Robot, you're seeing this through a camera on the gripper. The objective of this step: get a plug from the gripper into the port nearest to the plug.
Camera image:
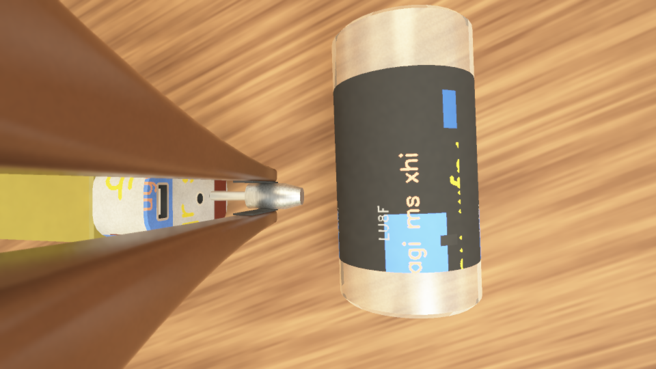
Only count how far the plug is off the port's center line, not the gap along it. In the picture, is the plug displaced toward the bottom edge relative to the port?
No

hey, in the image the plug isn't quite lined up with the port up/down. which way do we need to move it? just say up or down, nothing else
down
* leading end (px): (210, 195)
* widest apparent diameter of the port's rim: 11 px
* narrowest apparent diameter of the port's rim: 6 px
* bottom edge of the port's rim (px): (199, 203)

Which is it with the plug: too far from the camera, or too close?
Too close to the camera, 1.2 mm.

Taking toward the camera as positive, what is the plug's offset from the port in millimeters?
1.2 mm
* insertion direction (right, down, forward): [-0.98, 0.00, 0.20]
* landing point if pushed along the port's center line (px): (198, 195)
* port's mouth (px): (200, 198)
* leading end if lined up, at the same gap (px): (212, 198)
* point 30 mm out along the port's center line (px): (264, 199)
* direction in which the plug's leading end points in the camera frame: [-0.98, 0.00, 0.18]
